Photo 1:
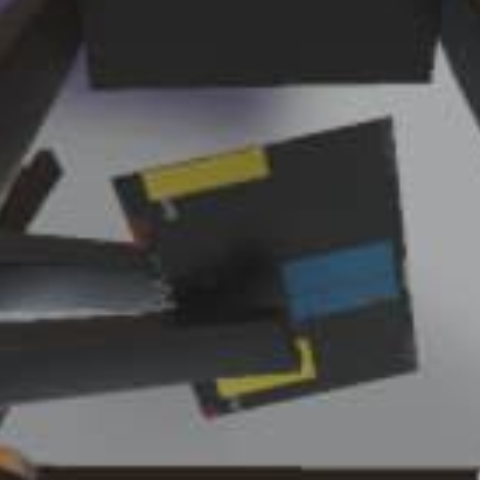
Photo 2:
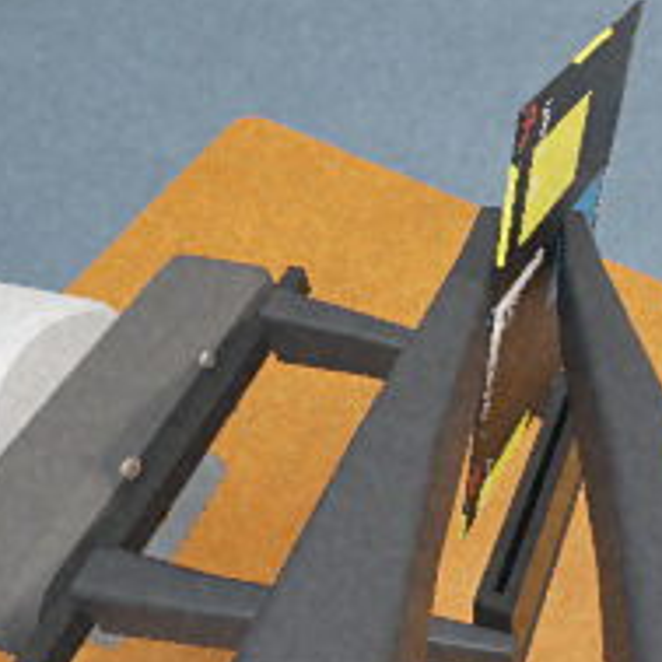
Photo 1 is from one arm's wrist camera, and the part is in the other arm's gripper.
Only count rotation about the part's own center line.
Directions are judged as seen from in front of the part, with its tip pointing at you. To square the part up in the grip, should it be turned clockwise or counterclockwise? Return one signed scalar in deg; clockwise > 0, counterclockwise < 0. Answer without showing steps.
21
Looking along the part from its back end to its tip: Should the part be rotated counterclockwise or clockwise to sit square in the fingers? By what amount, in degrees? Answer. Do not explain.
counterclockwise, 21°
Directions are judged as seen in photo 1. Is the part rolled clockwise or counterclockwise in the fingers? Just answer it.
counterclockwise
